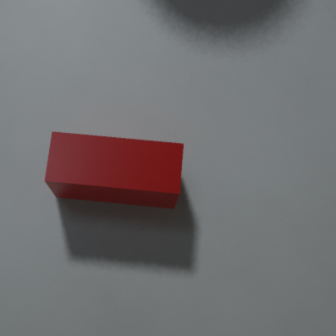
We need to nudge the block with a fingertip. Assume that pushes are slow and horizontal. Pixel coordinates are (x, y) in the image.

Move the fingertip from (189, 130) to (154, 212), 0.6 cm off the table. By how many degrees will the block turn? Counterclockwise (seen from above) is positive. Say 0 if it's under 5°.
-58
